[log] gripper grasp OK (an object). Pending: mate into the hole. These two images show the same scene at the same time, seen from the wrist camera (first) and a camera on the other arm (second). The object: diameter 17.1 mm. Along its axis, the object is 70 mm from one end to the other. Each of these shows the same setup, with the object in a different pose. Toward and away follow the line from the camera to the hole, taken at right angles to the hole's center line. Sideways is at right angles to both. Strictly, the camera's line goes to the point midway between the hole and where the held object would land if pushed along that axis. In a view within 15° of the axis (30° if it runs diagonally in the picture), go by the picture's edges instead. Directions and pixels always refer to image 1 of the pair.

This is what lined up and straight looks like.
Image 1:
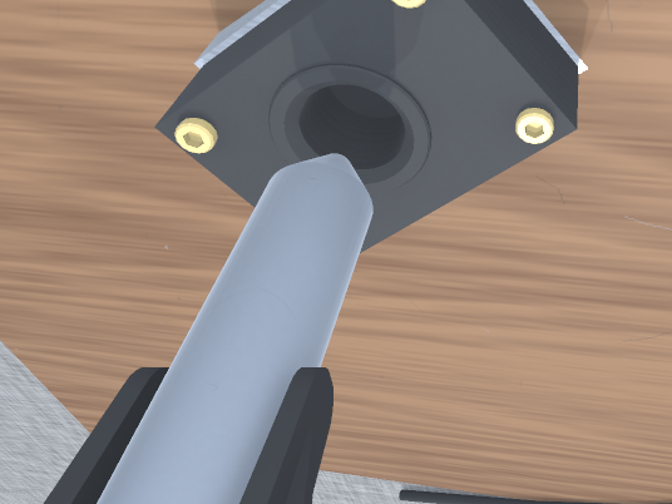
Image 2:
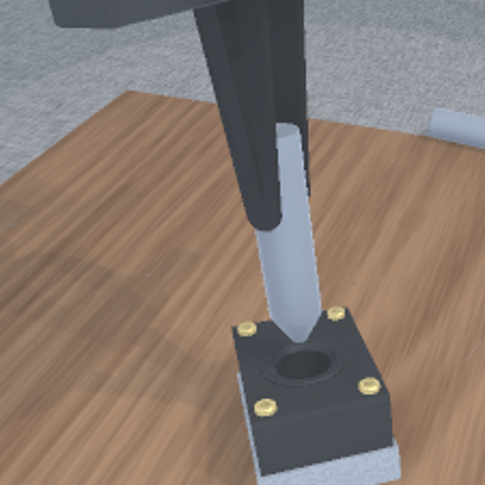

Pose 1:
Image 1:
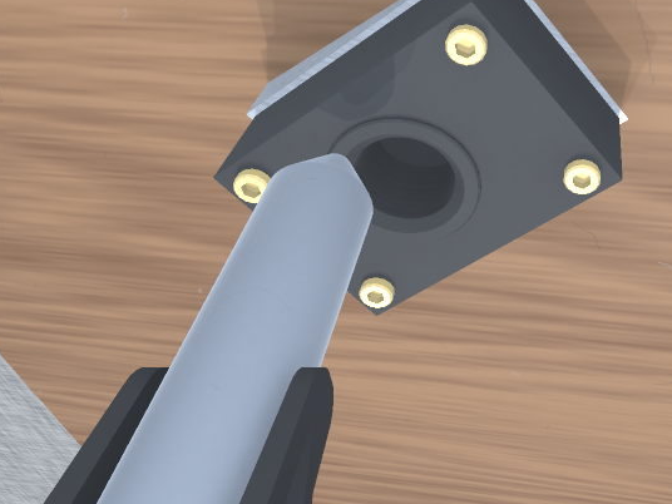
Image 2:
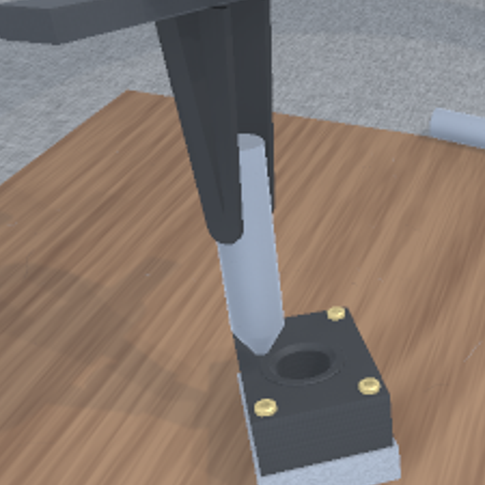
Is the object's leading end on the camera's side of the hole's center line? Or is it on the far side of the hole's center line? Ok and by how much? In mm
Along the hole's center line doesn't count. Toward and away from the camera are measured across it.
Camera's side, 5.6 mm

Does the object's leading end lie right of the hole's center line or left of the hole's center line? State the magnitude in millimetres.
Left, 12.1 mm

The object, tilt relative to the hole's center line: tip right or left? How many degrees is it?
Left, 1°
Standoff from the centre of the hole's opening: 7.3 mm

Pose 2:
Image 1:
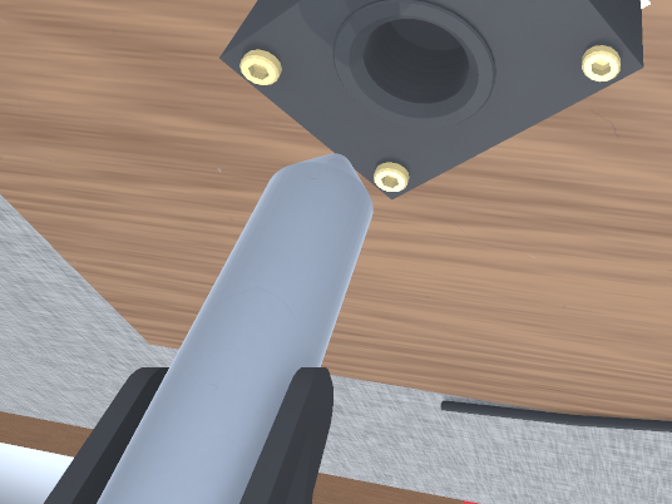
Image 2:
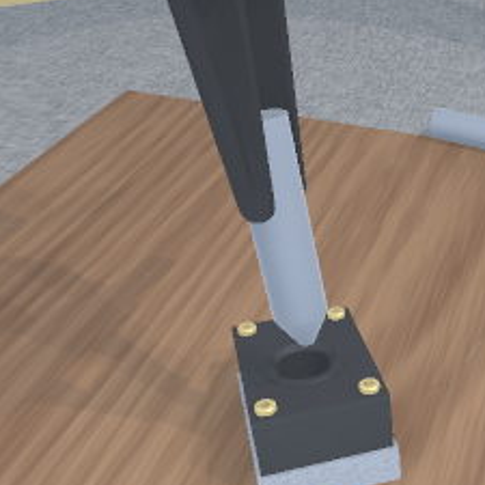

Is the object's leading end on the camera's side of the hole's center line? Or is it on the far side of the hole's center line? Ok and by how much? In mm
Far side, 13.1 mm

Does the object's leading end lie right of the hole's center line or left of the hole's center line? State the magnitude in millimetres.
Left, 6.8 mm
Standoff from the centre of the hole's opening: 15.5 mm
